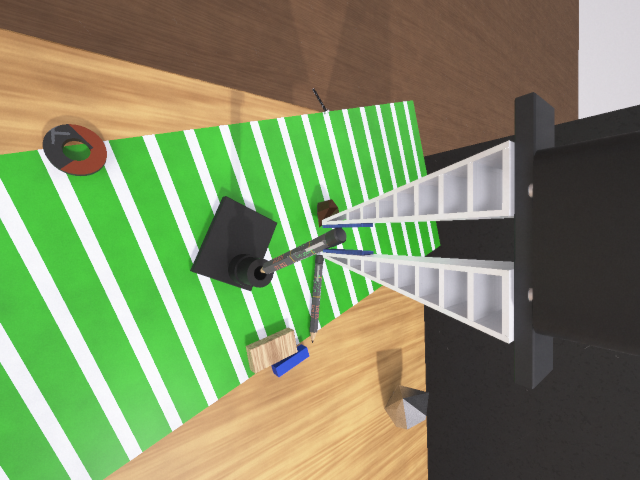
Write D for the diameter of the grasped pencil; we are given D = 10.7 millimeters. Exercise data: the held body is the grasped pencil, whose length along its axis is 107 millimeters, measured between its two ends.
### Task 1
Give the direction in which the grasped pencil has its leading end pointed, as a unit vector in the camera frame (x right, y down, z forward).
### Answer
[-0.62, 0.30, 0.73]
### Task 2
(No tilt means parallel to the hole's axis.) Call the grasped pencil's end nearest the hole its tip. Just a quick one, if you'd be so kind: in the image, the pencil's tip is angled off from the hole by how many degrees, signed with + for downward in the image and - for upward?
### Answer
+18°
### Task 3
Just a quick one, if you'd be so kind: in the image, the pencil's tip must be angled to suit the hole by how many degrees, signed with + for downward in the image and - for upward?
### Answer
-18°
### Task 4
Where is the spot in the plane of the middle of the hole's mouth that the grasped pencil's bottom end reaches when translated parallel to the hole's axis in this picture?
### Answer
(260, 271)
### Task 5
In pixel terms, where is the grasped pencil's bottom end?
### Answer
(260, 271)
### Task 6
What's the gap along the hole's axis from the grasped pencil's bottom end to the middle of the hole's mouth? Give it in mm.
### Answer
0.3 mm
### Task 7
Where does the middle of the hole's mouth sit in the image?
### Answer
(260, 273)
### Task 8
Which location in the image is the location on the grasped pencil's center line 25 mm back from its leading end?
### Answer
(274, 265)
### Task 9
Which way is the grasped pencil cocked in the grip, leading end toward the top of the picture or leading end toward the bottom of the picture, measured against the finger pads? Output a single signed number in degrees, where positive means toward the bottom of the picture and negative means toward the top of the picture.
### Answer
18
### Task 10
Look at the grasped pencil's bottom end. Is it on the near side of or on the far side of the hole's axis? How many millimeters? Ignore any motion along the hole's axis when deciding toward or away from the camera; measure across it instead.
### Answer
1.1 mm to the near side
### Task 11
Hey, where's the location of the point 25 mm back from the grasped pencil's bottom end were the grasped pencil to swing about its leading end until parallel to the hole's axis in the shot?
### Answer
(273, 274)
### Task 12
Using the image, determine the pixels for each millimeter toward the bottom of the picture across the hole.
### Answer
1.1
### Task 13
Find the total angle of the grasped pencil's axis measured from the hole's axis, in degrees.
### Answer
18
